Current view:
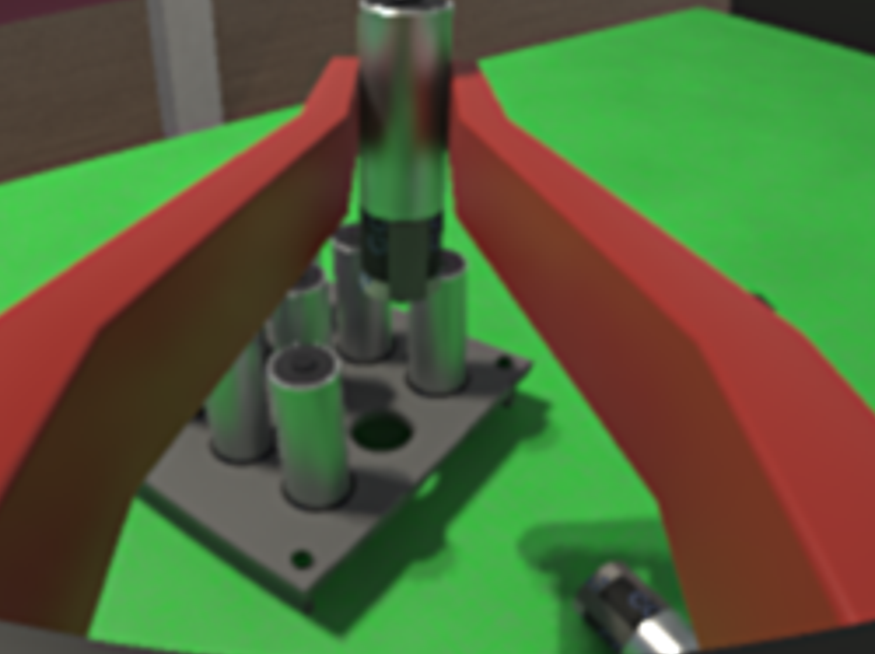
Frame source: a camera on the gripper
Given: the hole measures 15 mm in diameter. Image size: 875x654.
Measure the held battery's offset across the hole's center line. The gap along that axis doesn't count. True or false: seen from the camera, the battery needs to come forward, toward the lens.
False

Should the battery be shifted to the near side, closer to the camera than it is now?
No

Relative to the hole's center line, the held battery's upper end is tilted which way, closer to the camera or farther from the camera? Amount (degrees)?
Farther, 2.0°
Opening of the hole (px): (382, 428)
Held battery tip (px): (400, 283)
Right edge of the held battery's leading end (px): (440, 283)
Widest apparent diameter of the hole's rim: 64 px
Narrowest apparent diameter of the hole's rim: 43 px
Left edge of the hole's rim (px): (350, 429)
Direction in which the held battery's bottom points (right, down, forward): [-0.02, 0.94, 0.35]
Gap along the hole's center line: 55.8 mm
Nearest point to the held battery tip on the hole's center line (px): (371, 223)
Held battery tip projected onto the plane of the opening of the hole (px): (407, 496)
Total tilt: 3.2°
